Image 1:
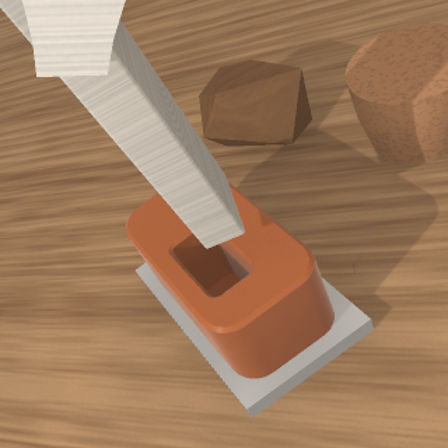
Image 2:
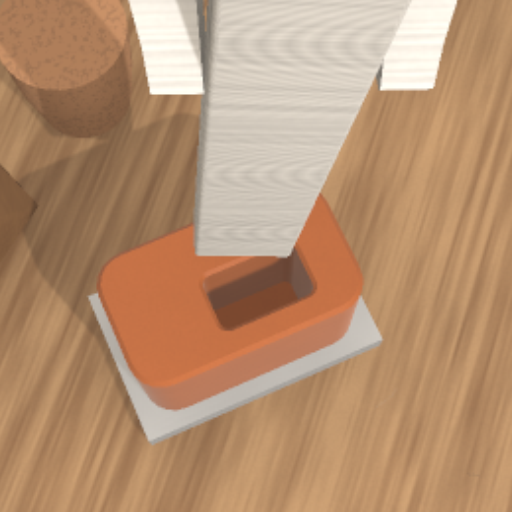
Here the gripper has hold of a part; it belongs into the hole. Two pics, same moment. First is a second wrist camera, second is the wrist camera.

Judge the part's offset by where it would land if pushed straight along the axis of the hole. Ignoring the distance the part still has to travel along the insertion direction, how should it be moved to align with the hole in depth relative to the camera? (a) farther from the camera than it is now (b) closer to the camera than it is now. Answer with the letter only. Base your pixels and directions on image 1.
b
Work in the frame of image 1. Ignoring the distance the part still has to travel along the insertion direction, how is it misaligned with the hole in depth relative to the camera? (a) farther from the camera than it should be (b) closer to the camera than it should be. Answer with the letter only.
a
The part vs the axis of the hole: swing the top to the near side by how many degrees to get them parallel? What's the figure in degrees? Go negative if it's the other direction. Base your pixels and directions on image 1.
-5
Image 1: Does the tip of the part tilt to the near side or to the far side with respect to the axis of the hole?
Far side
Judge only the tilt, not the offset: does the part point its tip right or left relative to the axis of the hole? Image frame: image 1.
Right
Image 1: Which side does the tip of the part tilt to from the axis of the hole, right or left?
Right
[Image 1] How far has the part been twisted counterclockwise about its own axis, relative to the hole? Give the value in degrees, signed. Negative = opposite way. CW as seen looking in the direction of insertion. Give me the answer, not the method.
-23
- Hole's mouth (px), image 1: [209, 257]
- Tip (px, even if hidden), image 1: [217, 212]
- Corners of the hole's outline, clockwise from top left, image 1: [168, 248], [205, 221], [254, 267], [213, 298]
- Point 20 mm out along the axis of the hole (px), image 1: [183, 213]
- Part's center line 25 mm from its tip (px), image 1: [176, 158]
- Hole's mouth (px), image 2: [257, 284]
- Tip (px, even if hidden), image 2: [242, 233]
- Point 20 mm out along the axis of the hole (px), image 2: [257, 250]
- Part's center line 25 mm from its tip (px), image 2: [252, 190]
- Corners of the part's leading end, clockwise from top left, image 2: [198, 212], [284, 213], [285, 253], [199, 252]
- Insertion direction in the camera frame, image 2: [0.01, 0.22, 0.98]
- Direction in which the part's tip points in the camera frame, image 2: [-0.09, 0.14, 0.99]
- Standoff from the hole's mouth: 12.6 mm
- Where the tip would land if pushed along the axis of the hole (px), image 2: [243, 255]
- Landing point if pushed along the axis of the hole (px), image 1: [231, 240]
